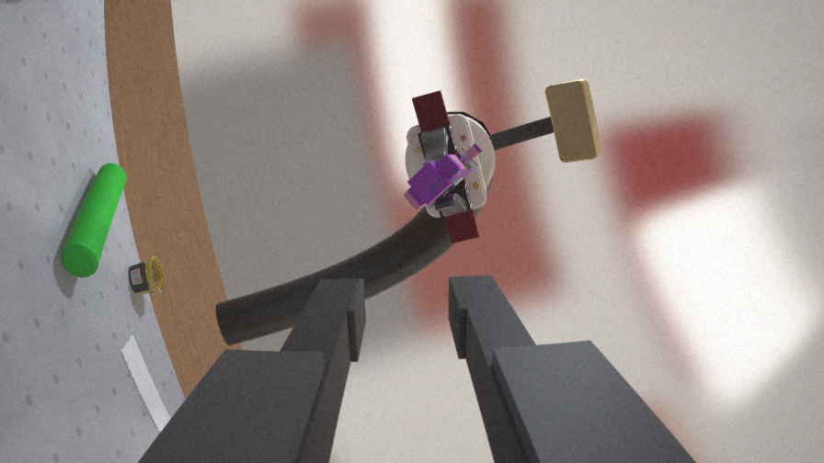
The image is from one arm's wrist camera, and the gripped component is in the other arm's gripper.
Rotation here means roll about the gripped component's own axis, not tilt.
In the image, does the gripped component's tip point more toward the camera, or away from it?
Toward

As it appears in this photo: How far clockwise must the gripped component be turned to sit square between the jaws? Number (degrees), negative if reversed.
29
